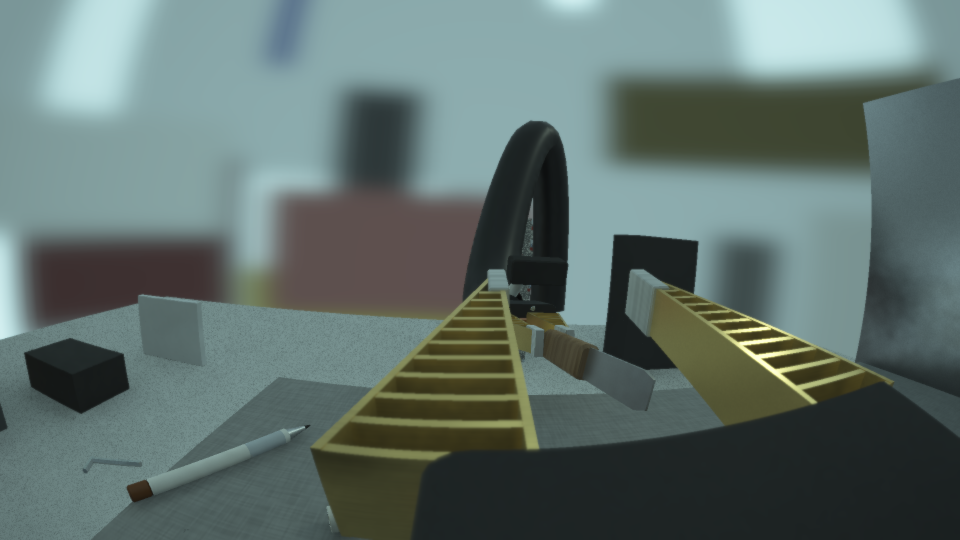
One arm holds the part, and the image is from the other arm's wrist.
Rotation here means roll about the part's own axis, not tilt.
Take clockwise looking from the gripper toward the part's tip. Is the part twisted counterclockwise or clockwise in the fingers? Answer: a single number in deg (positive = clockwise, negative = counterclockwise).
-11
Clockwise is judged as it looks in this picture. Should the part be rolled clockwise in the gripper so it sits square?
no
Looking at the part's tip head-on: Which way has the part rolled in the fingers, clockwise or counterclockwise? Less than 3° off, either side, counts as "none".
clockwise
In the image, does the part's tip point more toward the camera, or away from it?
toward
